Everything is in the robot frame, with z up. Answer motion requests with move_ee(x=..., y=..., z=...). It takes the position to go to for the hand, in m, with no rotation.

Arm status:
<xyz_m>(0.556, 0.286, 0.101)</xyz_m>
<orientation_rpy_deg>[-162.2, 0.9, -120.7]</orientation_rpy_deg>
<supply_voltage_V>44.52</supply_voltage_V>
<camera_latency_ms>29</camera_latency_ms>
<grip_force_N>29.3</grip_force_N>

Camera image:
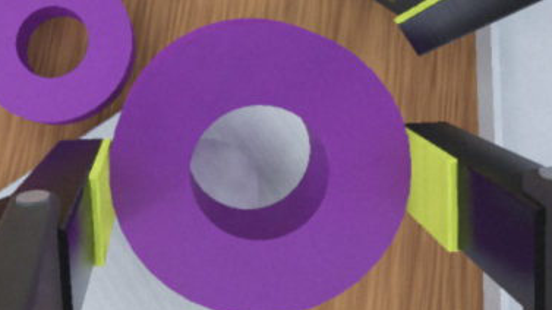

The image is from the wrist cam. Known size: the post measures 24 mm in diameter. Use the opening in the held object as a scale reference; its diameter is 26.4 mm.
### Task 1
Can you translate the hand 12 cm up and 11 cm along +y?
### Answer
move_ee(x=0.556, y=0.396, z=0.221)
